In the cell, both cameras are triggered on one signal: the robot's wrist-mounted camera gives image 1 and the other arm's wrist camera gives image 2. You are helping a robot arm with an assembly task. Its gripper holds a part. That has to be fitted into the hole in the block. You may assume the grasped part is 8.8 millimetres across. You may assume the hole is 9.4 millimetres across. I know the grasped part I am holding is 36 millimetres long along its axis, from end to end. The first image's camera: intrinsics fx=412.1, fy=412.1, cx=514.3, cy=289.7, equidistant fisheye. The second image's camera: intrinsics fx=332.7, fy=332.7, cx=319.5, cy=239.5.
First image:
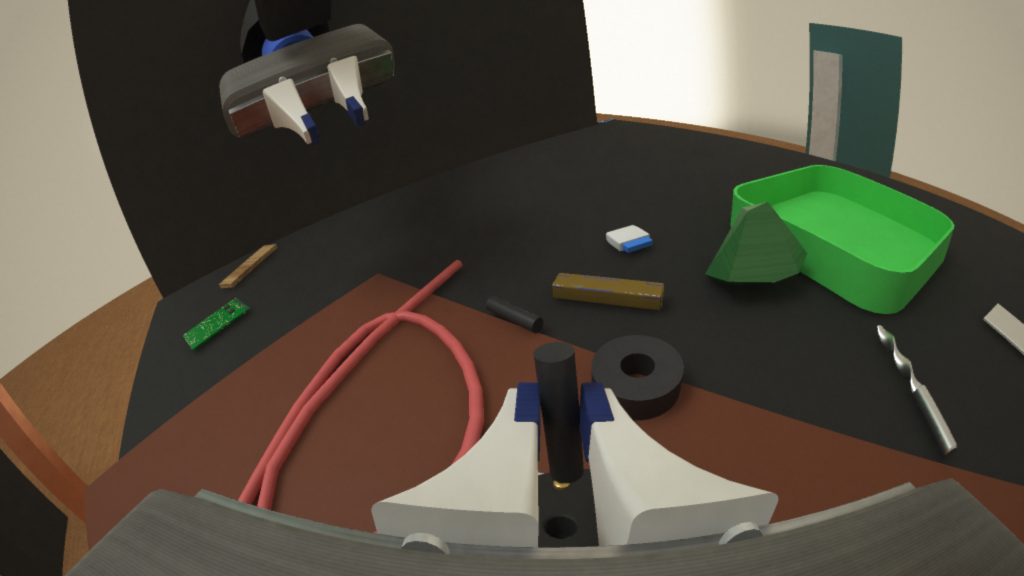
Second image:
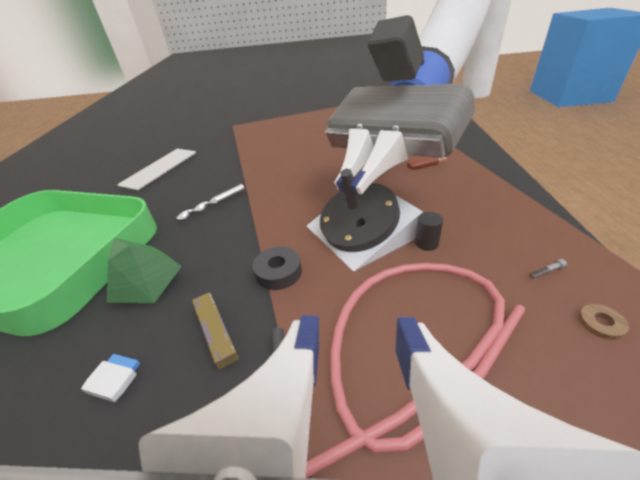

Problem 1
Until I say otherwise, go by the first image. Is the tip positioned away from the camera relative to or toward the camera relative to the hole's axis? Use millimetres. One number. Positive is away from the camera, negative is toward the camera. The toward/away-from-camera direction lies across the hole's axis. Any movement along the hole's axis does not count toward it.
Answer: -0.5
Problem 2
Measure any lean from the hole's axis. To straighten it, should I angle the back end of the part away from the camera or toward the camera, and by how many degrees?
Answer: Away from the camera, 8 degrees
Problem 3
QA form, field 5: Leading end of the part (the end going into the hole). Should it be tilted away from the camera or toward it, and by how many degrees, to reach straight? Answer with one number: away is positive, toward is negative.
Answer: -8°
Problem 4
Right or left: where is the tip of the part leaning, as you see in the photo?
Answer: right
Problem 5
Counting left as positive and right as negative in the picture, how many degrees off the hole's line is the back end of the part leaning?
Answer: 7°
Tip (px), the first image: (566, 471)
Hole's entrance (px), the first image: (560, 525)
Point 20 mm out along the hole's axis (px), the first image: (564, 474)
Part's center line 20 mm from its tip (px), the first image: (560, 412)
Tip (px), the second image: (352, 206)
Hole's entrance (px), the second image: (360, 222)
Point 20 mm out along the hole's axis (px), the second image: (353, 207)
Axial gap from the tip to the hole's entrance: 21.4 mm
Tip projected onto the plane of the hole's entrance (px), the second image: (360, 221)
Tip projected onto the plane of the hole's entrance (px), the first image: (562, 527)
